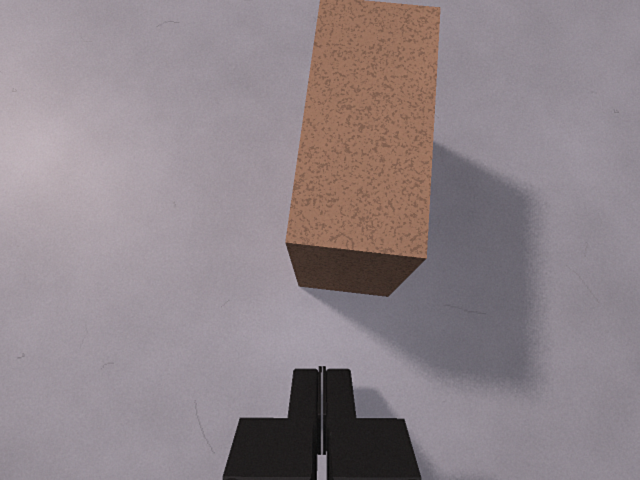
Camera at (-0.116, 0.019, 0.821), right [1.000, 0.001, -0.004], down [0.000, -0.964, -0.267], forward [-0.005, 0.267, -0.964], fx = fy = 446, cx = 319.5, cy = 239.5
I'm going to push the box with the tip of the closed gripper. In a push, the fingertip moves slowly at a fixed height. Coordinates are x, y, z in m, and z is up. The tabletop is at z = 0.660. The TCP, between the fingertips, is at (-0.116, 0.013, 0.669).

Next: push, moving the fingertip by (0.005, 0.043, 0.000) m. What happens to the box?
It slides along with almost no turn.

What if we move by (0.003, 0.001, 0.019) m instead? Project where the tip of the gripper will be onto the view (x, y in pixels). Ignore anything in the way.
(330, 382)
